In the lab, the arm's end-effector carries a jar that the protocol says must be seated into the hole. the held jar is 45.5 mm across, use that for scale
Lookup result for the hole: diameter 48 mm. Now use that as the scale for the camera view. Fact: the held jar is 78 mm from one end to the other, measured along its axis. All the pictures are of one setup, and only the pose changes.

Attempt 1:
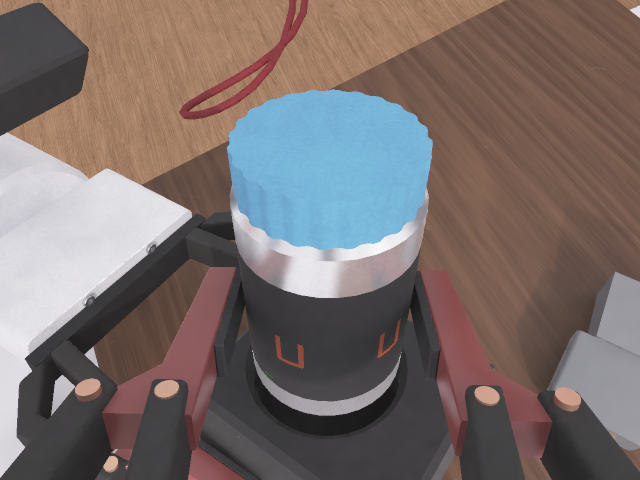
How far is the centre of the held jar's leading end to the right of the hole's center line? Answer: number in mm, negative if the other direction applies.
0.0
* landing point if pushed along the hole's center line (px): (326, 361)
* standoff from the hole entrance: 5.6 mm

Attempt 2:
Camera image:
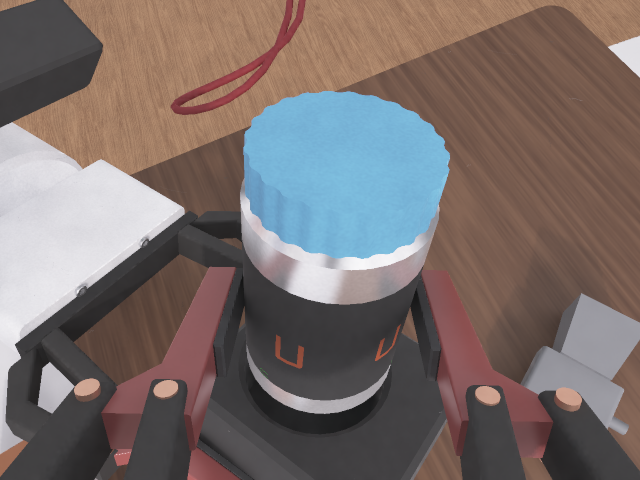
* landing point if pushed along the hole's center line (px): (315, 372)
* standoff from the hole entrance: 13.7 mm

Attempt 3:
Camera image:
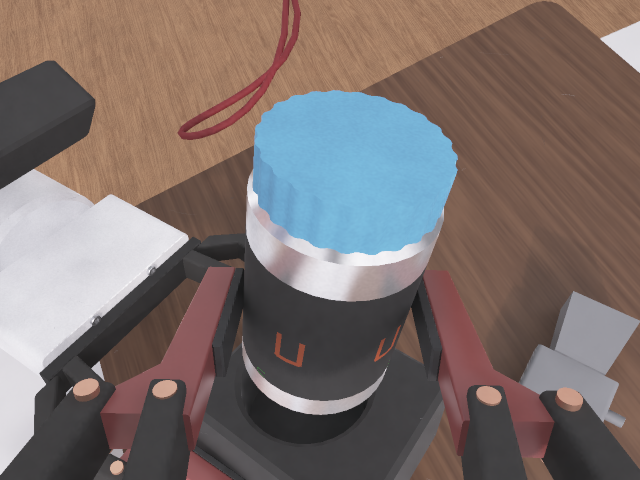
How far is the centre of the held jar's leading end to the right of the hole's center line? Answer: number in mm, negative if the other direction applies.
+3.4
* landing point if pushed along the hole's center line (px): (315, 398)
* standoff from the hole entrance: 30.4 mm

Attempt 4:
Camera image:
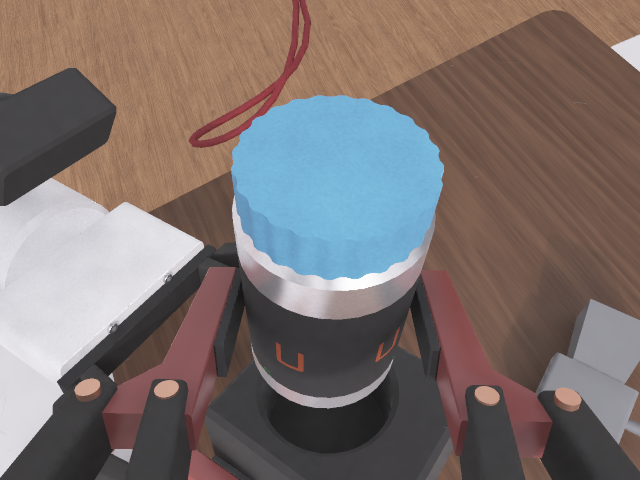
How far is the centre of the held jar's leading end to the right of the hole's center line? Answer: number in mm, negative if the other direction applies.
-1.6
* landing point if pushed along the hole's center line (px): (322, 392)
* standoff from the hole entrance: 30.8 mm

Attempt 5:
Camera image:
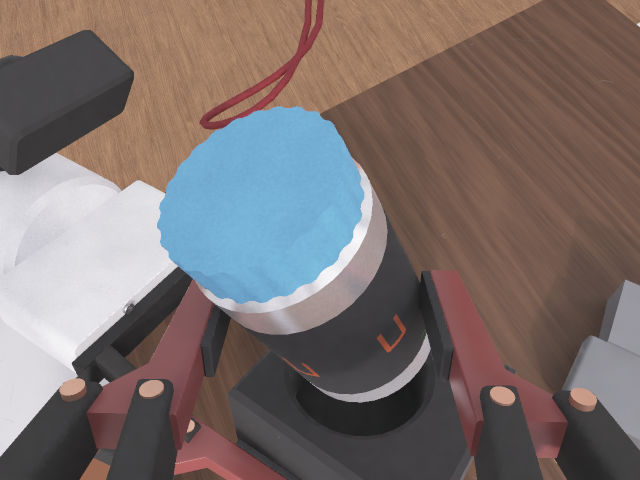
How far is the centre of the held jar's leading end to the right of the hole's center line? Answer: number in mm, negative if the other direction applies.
+0.7
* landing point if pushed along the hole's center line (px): (361, 365)
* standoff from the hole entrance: 19.0 mm

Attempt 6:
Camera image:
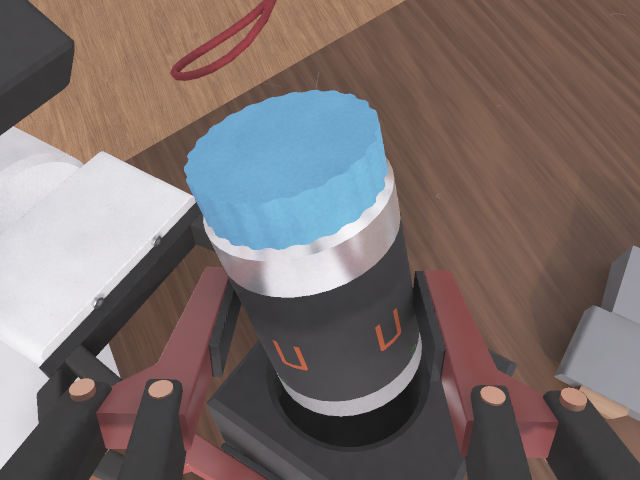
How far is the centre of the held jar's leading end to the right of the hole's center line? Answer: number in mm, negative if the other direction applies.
0.0
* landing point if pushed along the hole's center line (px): (348, 360)
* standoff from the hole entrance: 5.6 mm

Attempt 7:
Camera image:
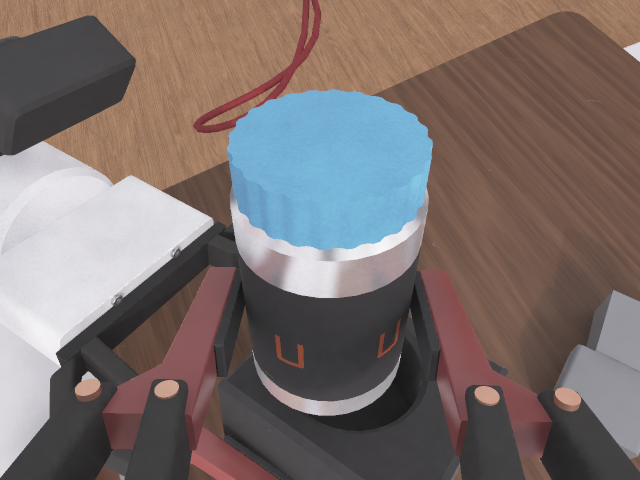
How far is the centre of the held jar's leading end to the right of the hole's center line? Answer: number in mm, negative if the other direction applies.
-8.7
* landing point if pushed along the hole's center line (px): (324, 375)
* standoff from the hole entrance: 13.2 mm

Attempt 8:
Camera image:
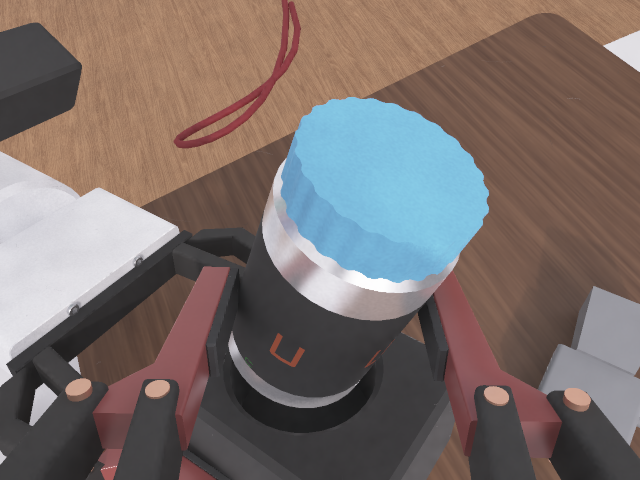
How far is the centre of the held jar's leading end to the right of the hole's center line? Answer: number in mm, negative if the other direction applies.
-1.6
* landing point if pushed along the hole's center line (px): (298, 358)
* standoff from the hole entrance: 8.9 mm
